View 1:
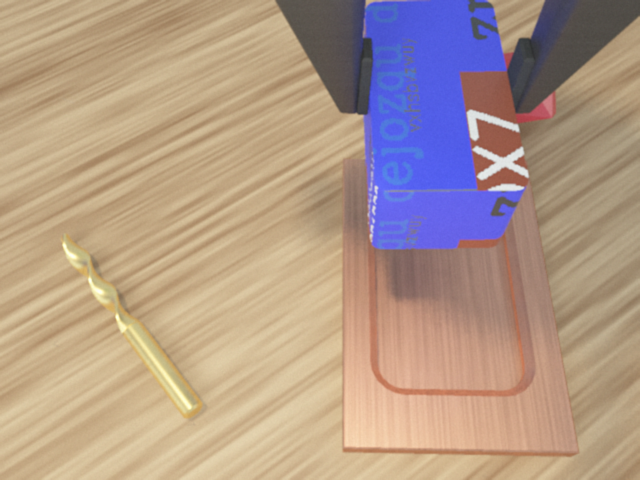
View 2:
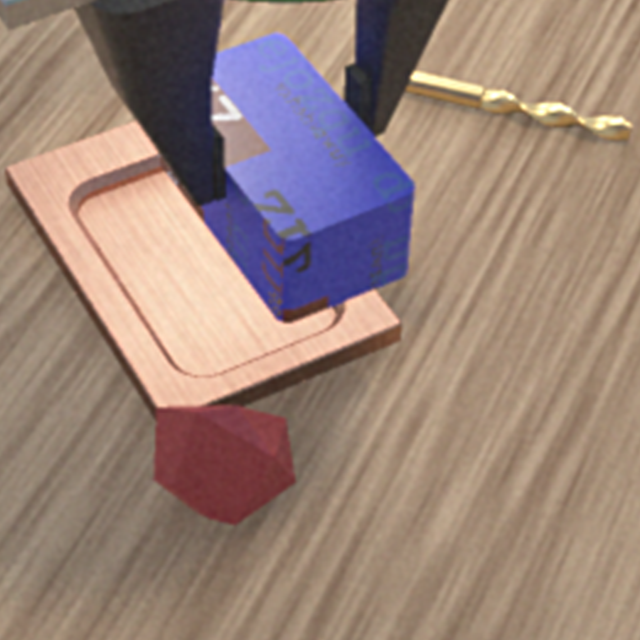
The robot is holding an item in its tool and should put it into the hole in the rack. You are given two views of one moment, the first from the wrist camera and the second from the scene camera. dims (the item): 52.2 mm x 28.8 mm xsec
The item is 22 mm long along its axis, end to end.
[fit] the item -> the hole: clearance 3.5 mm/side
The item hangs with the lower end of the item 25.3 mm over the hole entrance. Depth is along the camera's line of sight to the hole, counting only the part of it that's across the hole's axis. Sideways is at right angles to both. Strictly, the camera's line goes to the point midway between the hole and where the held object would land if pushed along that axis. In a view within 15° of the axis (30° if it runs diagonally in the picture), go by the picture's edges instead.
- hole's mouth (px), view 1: [444, 274]
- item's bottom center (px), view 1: [425, 152]
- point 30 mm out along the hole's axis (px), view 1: [469, 214]
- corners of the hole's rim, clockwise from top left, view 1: [373, 179], [499, 180], [530, 388], [379, 385]
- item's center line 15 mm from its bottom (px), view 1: [434, 110]
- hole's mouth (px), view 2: [203, 251]
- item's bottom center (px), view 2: [280, 214]
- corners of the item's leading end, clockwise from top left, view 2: [154, 157], [278, 112], [413, 273], [281, 327]
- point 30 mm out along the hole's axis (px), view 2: [199, 148]
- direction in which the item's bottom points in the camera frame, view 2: [-0.02, 0.76, 0.65]
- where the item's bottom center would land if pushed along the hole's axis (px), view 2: [280, 301]
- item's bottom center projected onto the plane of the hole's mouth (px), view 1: [411, 208]
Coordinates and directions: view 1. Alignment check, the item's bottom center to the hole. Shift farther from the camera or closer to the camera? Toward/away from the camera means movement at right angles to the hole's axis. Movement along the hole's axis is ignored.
closer
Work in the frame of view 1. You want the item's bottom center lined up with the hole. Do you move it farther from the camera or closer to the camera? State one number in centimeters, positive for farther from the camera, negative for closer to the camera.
-1.65
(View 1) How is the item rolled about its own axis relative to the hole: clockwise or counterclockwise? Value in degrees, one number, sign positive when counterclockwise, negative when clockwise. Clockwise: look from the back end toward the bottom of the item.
+1.1
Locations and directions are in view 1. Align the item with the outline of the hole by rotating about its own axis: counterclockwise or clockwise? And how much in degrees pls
1.1° clockwise
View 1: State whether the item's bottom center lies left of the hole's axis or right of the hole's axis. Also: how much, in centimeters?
1.36 cm left
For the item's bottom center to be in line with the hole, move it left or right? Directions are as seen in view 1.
right
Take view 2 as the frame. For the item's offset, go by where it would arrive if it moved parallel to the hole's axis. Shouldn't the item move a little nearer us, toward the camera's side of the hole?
No
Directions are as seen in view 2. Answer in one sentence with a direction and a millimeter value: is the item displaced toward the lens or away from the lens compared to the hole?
It is displaced 14.5 mm toward the lens.
